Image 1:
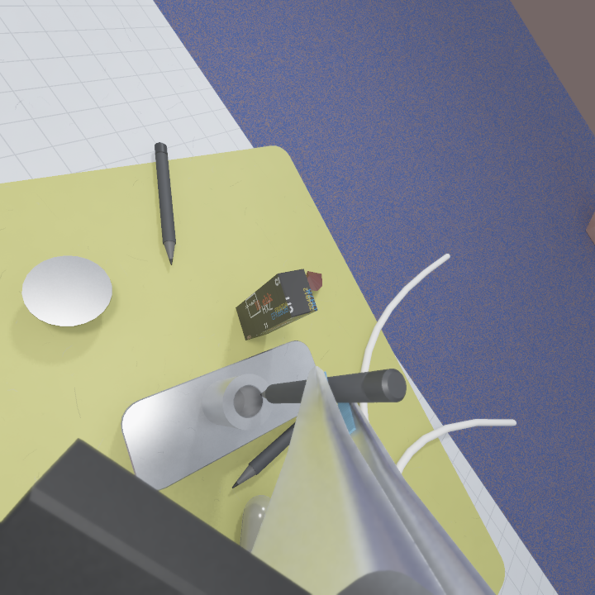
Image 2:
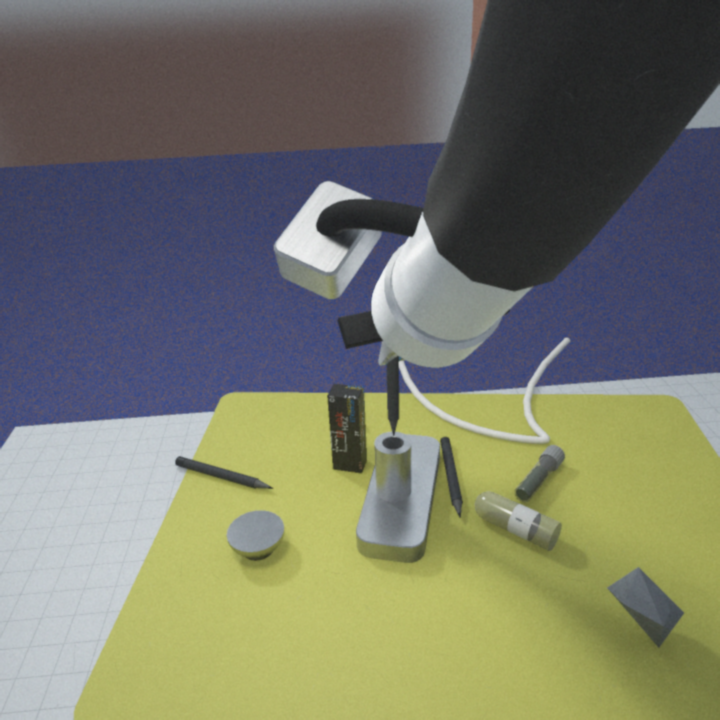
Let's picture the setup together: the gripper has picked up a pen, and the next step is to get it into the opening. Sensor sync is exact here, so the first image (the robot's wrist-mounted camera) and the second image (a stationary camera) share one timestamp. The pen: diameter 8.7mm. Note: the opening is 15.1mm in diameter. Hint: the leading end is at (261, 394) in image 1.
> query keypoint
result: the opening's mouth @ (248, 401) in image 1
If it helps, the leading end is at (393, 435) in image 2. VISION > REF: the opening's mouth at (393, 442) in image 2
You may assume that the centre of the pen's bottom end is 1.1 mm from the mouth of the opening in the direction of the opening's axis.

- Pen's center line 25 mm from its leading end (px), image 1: (282, 393)
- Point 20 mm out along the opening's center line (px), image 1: (264, 400)
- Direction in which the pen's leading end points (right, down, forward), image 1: [-0.47, 0.28, 0.84]
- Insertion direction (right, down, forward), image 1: [-0.47, 0.28, 0.84]
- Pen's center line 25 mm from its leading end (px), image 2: (393, 407)
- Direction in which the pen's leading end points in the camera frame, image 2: [0.04, 0.87, 0.50]
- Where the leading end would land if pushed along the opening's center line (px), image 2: (393, 437)
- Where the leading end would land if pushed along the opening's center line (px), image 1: (260, 394)
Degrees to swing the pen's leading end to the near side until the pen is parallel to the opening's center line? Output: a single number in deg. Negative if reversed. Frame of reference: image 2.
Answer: 0.0
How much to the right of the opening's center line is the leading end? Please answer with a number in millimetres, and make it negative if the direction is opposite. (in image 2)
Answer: +1
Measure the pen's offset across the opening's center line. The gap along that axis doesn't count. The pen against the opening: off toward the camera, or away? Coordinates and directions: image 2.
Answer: away
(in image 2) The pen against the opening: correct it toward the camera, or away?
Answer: toward the camera
